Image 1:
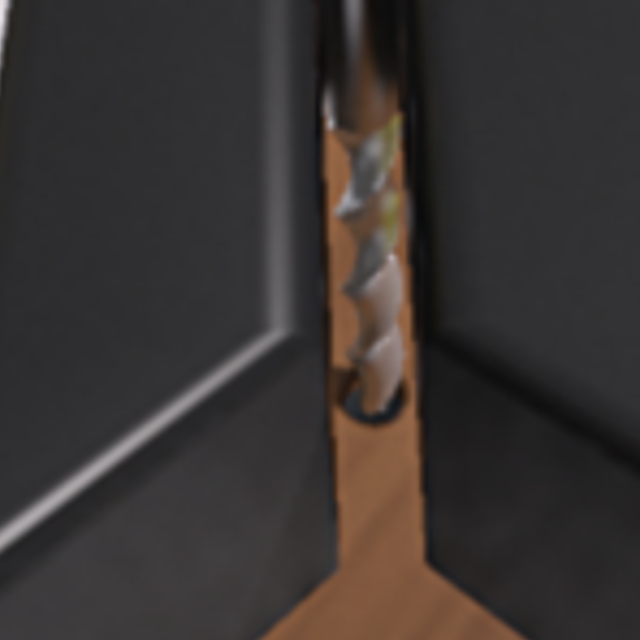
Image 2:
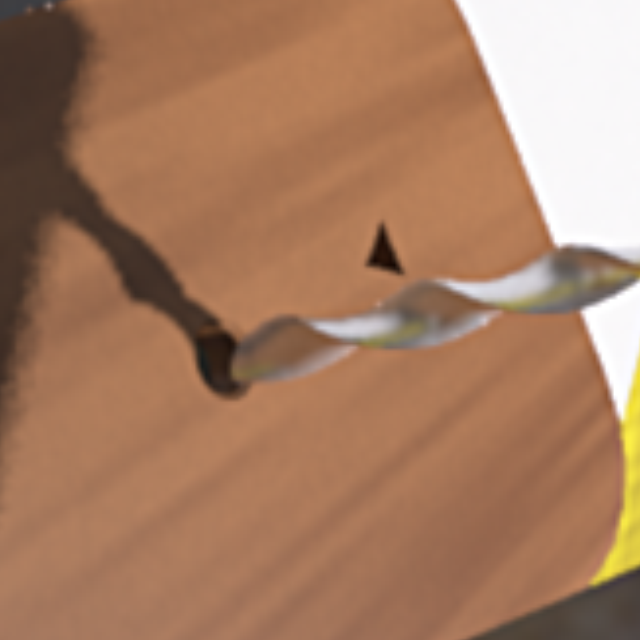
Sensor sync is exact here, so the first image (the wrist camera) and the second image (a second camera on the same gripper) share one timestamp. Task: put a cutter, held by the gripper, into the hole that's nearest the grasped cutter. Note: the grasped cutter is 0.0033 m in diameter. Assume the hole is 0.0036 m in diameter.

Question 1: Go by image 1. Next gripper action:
It's lined up and straight, so guide it straight in.
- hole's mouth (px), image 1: [373, 395]
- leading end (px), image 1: [375, 387]
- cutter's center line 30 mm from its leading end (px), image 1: [362, 118]
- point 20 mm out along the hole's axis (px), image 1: [365, 233]
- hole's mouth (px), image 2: [225, 358]
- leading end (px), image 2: [246, 356]
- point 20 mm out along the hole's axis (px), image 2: [572, 274]
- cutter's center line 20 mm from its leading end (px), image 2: [596, 271]
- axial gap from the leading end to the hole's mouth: 1.2 mm
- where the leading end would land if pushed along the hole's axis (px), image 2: [226, 361]
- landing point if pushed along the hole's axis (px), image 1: [375, 396]
